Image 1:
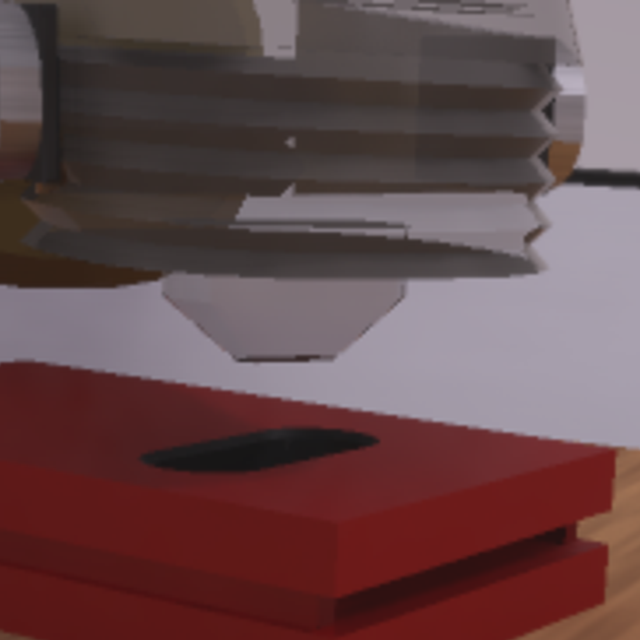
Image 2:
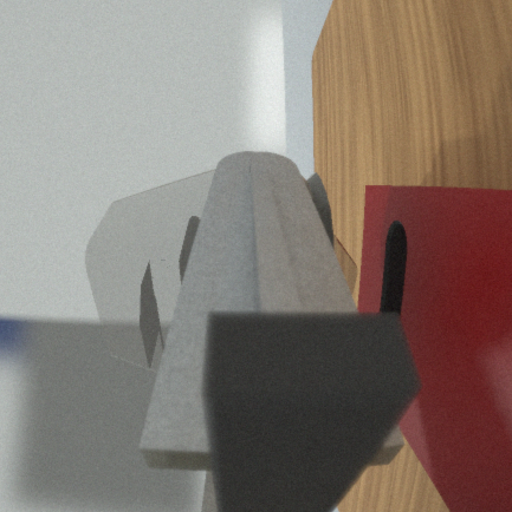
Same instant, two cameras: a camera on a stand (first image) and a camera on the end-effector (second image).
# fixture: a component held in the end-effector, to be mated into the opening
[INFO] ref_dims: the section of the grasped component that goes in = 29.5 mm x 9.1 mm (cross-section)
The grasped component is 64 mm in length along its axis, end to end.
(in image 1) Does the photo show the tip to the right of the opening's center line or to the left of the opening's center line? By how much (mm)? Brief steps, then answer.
Tip at (284,359), opening at (264,448)
Gap along the axis ≈ 10.4 mm
Pushed straight in, it lands at (283,451)
Its miss has a component of 19.1 px to the right
Scale that way ≈ 8.77 px/mm
Offset = 19.1 / 8.77 = 2.2 mm
So: Right, 2.2 mm

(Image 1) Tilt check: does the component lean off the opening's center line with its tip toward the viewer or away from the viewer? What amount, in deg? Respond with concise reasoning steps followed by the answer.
If it were straight, the component would be seen about 82° from end-on
It's seen about 82° from end-on
Its tail end leans 82 - 82 = 0°
So: 0°

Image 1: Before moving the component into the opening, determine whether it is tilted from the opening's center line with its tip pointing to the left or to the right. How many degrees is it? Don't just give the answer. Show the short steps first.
Tip at (284,359)
30 mm back along its center line: (292,72)
If it were straight, that would be at (290,72)
The difference has a component of 2.2 px to the right
At about 9.41 px/mm, that's 2.2 / 9.41 = 0.2 mm
Its tail end leans asin(0.2 / 30) = 0° that way
So: 0°

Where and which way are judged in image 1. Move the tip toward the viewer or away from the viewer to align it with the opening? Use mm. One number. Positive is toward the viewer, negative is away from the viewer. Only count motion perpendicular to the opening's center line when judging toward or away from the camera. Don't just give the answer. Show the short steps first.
Image 1: tip at (284,359), opening at (264,448)
Image 2: tip at (352,284), opening at (392,287)
Let g be the gap along the axis, d the offset away from image 1's camera, and s the offset to the right in image 1
s ≈ 2.2 mm
In image 1 it looks 9.9 mm out along the axis: 0.98 g + 0.17 d = 9.9
In image 2 it looks -0.6 mm across the axis (down is positive): 0.92 d + 0.38 s = -0.6
Solving: g = 10.4 mm, d = -1.6 mm
So: -1.6

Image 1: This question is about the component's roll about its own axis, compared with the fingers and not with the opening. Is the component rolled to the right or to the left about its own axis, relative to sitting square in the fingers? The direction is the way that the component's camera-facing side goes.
Right

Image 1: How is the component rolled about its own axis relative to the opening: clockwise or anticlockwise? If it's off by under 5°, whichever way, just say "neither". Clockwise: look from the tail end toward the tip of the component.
Clockwise
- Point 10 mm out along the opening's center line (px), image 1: (265,360)
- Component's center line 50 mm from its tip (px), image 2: (163,280)
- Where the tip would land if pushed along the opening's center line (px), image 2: (388,285)
